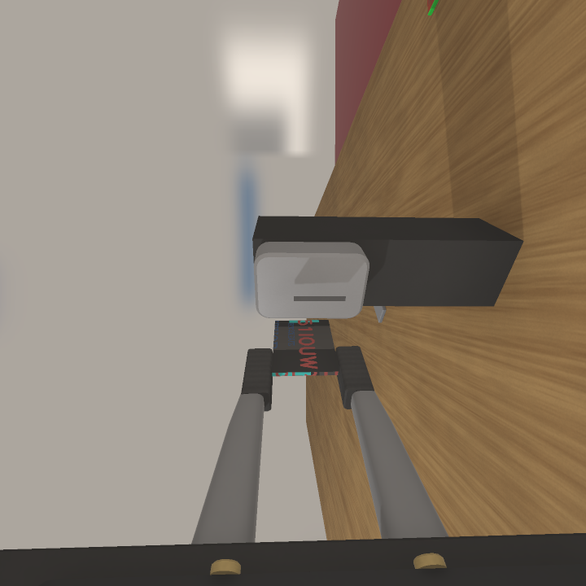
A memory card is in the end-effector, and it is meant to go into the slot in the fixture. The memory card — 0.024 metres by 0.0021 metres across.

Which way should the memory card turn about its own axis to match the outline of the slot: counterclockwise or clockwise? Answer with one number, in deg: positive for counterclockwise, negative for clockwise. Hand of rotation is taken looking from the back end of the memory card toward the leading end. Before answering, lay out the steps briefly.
Across its leading end, its midline runs from (275, 322) to (328, 321)
Matched to the slot, that would run from (275, 321) to (328, 322)
So it's rolled about 2° counterclockwise
=> -2

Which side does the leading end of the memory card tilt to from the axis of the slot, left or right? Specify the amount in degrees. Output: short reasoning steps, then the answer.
Leading end at (301, 321)
30 mm back along its center line: (305, 369)
If it were straight, that would be at (306, 372)
The difference has a component of 0.4 px left
At about 2.77 px/mm, that's 0.4 / 2.77 = 0.1 mm
Its back end leans asin(0.1 / 30) = 0° that way
=> 0°

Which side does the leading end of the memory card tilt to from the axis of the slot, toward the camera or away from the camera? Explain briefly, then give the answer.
If it were straight, the memory card would be seen about 37° from end-on
It's seen about 35° from end-on
Its back end leans 37 - 35 = 2° toward the camera, so its leading end points away from the camera
=> Away

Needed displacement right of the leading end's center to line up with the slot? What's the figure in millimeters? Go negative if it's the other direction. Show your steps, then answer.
Leading end at (301, 321), slot at (319, 298)
Gap along the axis ≈ 10.7 mm
Pushed straight in, it lands at (300, 308)
Its miss has a component of 20.4 px left
Scale that way ≈ 2.09 px/mm
Offset = 20.4 / 2.09 = 9.8 mm
=> +9.8

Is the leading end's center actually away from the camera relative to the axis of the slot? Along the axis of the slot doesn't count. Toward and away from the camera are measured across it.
Yes

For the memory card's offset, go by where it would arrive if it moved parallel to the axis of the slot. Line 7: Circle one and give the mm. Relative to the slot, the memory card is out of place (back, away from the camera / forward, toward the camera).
Back, away from the camera, 4.1 mm
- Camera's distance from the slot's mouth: 13.7 cm
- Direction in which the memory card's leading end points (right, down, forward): [-0.01, -0.48, 0.88]
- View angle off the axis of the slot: 33°
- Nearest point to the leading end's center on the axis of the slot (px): (322, 311)
